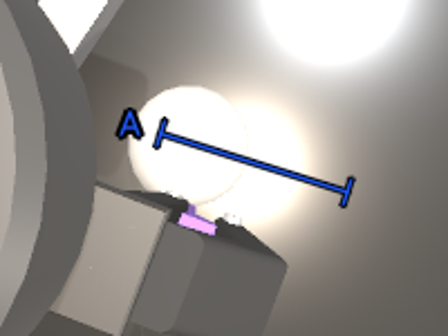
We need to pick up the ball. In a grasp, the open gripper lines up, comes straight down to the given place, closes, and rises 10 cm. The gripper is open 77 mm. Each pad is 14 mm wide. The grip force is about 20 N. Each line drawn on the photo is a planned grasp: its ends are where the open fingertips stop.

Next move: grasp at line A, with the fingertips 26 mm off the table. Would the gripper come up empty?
Yes.
